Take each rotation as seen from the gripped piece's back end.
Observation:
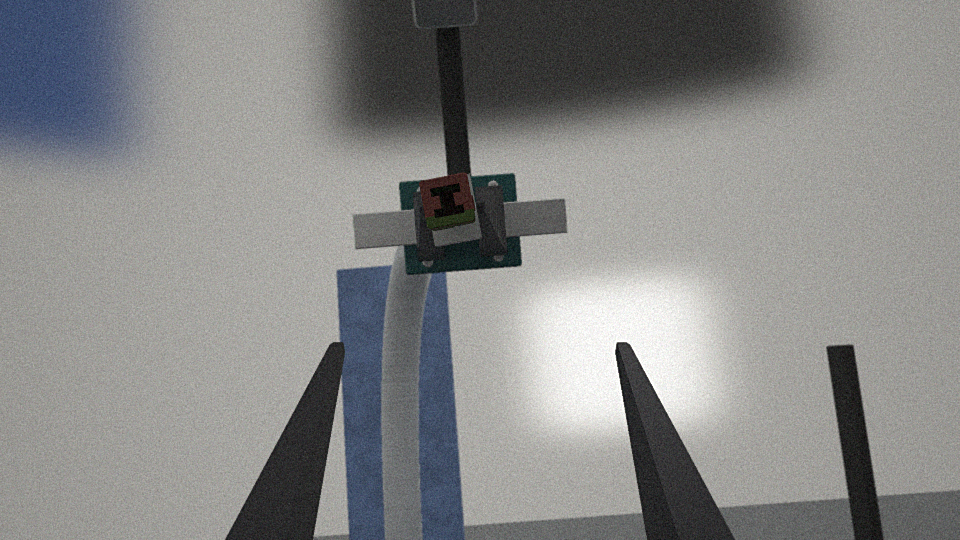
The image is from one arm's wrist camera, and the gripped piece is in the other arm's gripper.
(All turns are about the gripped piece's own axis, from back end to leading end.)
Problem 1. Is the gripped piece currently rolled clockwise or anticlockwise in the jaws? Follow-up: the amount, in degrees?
6° clockwise
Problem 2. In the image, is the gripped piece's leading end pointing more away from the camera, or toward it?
toward
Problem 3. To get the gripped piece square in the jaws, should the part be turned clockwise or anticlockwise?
anticlockwise
